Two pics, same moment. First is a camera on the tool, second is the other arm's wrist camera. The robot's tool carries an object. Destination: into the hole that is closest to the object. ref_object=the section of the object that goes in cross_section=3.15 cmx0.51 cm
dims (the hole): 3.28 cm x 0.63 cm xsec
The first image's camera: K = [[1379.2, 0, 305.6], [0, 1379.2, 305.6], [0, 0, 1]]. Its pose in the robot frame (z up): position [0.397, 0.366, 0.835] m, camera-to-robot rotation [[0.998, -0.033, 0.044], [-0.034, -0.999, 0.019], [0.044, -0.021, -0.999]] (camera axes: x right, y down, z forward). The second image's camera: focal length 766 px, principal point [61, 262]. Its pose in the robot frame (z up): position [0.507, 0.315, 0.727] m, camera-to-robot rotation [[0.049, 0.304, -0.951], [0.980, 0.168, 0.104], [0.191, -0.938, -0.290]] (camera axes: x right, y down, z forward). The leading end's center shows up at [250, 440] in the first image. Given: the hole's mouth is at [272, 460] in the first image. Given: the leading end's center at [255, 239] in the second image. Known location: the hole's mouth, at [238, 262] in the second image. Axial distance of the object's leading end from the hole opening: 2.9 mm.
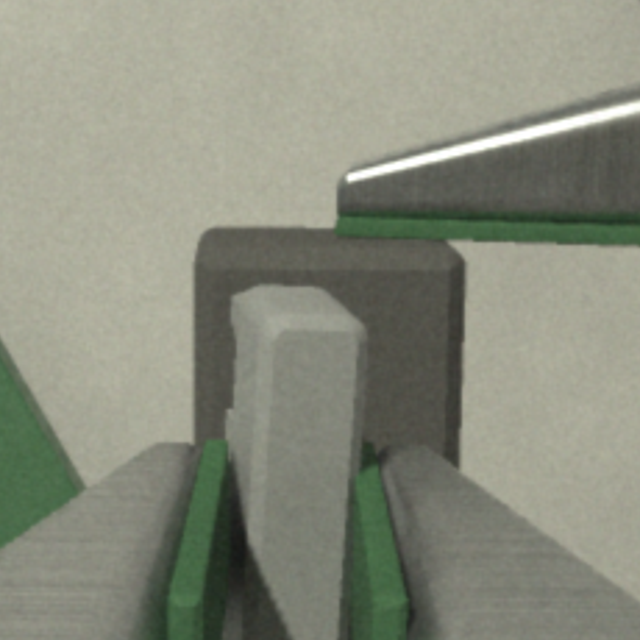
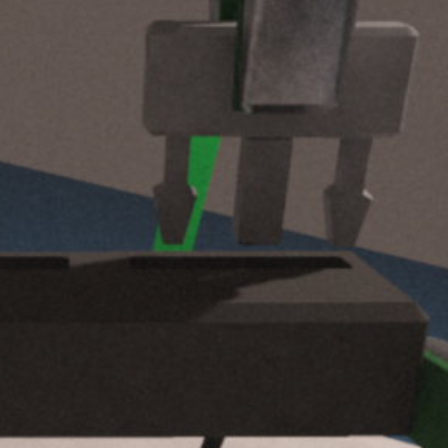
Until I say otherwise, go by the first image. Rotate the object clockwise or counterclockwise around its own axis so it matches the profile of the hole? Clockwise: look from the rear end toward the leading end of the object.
counterclockwise
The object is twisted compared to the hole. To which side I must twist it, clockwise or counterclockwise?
Counterclockwise
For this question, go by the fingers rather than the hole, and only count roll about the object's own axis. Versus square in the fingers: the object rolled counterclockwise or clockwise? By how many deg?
3° clockwise
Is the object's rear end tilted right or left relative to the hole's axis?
right
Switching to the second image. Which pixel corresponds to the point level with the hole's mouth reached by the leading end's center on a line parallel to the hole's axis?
[253, 258]
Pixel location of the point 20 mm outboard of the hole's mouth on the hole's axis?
[248, 128]
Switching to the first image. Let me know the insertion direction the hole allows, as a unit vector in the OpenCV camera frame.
[-0.05, -0.17, 0.98]
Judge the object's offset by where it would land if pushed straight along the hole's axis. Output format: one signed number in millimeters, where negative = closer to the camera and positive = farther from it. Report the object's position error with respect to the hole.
-3.0
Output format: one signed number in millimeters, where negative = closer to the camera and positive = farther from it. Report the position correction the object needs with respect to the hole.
3.0
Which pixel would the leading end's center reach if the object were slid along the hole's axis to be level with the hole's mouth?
[250, 432]
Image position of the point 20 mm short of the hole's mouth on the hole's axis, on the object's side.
[278, 527]
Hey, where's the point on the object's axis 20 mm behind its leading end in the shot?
[280, 505]
